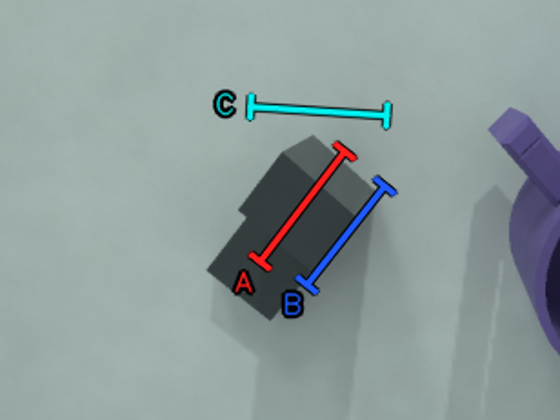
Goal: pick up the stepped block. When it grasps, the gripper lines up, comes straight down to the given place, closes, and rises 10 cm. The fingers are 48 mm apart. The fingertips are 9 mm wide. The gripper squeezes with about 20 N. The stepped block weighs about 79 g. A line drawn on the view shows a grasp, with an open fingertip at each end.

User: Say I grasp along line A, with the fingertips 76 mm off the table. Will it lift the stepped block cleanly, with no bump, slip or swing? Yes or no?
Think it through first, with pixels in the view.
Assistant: Open fingertips: [260, 261] and [344, 151]
Way in: clear.
Between the pads: nothing. They close 3 mm short of it.
Answer: No
